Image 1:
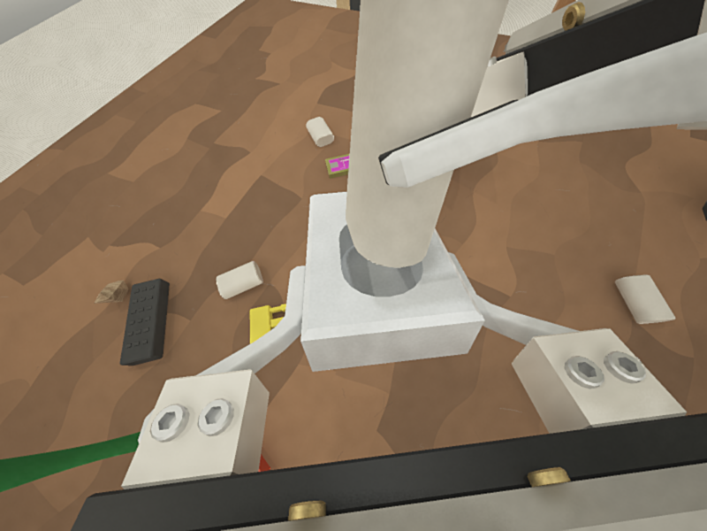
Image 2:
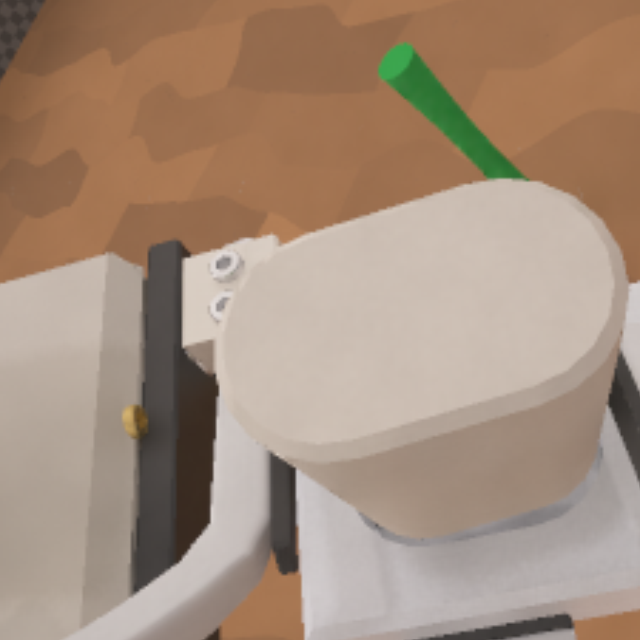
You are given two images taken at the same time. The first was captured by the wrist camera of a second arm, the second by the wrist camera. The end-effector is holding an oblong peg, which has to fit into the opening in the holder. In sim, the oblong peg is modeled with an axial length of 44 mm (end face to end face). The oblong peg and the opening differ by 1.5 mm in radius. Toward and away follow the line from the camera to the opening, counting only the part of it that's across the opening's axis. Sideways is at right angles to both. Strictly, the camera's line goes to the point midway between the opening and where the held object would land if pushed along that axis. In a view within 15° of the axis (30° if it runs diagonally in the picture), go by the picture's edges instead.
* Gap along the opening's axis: 4 mm
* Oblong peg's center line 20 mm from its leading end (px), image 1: (396, 153)
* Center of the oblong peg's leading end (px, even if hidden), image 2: (472, 450)
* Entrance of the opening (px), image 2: (470, 455)
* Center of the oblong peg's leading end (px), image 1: (382, 233)
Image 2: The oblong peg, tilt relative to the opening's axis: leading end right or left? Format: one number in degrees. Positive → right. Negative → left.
-1
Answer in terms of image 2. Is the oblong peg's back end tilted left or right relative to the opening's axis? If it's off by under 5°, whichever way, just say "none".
none
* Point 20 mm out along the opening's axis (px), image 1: (379, 178)
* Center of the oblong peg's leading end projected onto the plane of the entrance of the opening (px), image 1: (381, 246)
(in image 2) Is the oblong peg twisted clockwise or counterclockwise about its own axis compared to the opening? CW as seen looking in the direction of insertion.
Counterclockwise
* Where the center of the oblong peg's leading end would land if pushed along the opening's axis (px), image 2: (479, 463)
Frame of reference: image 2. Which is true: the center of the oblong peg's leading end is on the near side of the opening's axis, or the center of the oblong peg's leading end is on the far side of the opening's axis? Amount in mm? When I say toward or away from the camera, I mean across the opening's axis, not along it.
1 mm to the near side
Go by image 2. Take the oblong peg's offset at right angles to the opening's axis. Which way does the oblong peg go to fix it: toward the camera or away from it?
Away from the camera, 1 mm.
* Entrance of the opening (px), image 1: (377, 249)
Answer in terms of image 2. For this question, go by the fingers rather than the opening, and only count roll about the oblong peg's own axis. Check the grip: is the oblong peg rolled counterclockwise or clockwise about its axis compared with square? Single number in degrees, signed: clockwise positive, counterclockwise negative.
-7
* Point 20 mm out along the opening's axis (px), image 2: (433, 390)
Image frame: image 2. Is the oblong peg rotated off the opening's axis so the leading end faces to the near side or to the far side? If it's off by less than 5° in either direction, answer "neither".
Far side
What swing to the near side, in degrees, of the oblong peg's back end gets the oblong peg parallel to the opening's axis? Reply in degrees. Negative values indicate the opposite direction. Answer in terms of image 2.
-9
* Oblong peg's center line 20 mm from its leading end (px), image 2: (453, 405)
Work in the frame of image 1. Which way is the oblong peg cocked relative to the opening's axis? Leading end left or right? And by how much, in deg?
7° left
